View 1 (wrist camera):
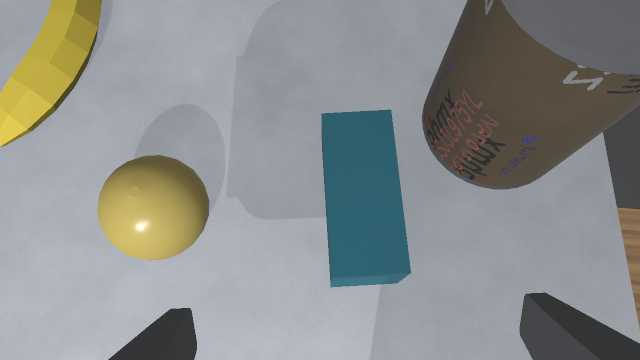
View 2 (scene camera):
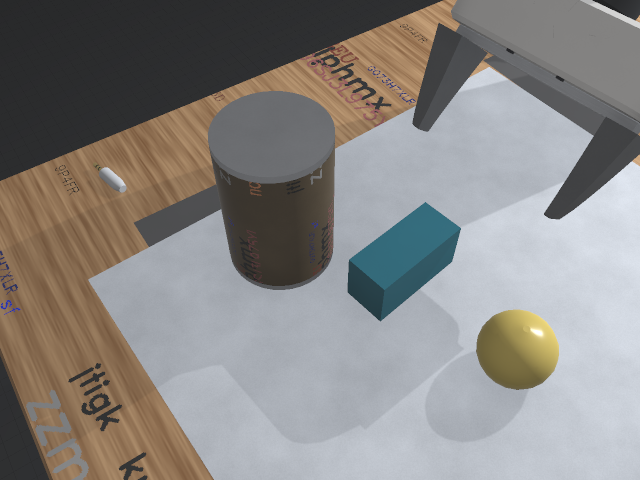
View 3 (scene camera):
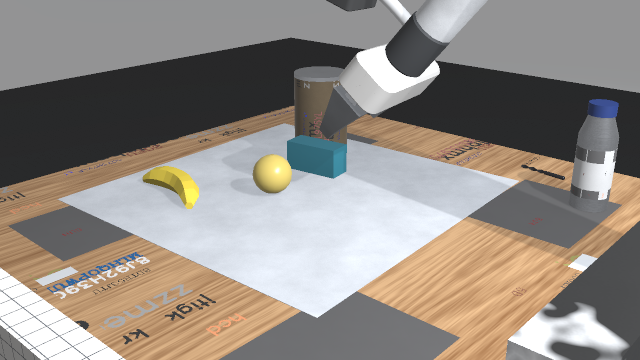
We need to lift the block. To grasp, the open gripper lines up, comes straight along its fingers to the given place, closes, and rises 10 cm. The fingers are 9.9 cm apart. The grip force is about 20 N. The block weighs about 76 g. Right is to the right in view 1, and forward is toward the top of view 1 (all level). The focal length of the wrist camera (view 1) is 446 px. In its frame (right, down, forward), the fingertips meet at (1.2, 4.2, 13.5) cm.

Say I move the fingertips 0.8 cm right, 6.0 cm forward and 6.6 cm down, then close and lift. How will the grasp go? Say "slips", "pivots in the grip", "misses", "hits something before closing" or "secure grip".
secure grip

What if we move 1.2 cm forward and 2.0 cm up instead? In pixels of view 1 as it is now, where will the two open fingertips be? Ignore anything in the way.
(177, 277) and (545, 261)

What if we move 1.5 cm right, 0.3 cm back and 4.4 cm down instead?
(262, 336) and (514, 325)
